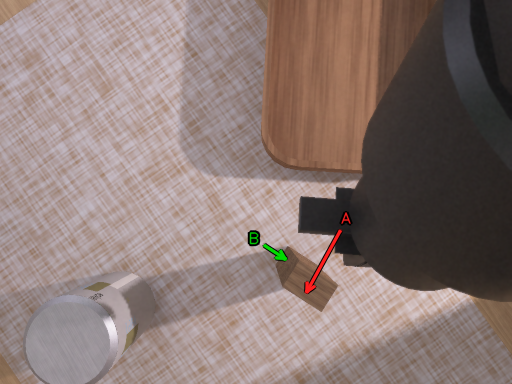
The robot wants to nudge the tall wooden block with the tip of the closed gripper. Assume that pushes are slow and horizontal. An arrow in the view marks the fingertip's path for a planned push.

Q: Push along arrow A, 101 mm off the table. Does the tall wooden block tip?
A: Yes.
